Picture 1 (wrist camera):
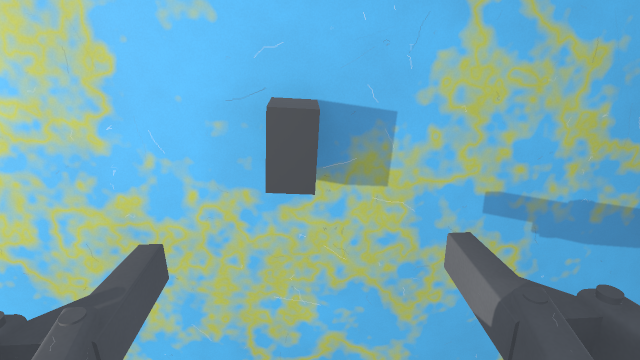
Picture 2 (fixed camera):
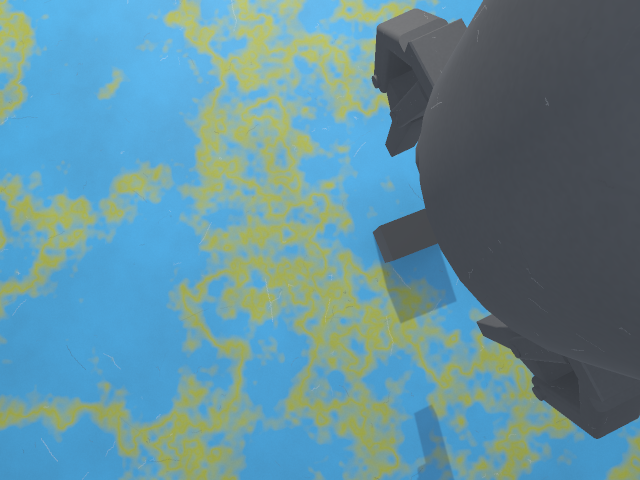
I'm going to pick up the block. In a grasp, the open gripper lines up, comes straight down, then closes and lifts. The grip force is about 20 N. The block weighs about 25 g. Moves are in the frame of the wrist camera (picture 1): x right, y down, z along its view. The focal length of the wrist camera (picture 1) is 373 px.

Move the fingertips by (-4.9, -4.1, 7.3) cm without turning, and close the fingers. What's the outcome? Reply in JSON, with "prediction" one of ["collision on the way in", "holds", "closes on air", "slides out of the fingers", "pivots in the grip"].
{"prediction": "collision on the way in"}

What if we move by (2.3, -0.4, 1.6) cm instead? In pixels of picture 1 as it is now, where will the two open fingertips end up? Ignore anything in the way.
(260, 237) and (500, 228)
